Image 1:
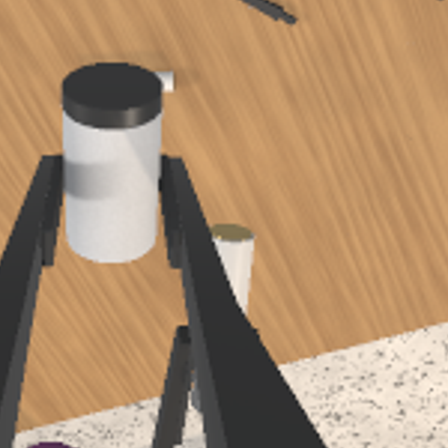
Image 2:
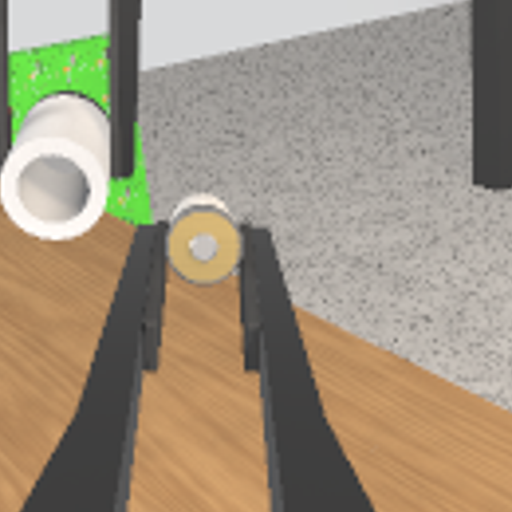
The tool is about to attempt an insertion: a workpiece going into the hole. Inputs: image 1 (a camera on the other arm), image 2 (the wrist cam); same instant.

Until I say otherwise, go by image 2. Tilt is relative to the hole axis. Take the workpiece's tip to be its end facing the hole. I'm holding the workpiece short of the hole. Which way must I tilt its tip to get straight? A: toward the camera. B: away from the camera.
A

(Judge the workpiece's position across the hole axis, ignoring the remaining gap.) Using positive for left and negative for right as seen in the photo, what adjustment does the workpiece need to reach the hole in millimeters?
+26.0 mm

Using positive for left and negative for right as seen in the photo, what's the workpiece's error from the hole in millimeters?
-26.0 mm

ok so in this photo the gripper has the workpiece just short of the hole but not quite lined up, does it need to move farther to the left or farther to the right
farther to the left

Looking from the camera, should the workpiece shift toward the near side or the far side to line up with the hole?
Near side

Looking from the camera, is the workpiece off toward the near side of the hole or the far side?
Far side

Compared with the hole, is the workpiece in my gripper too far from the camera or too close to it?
It's too far from the camera.

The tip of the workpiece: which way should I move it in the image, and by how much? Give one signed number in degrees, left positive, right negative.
3°

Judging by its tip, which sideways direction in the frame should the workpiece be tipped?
Left

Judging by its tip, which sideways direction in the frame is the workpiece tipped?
Right
